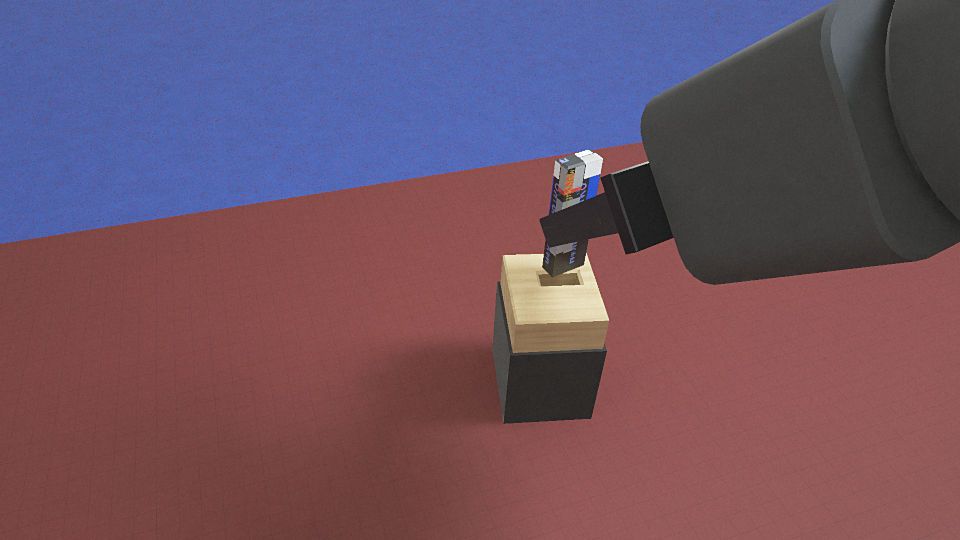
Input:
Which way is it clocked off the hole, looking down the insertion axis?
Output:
Counterclockwise
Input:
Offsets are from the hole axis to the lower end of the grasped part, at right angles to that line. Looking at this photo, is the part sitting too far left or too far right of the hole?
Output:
It's sitting too far right.
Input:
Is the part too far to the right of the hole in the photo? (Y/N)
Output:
Y
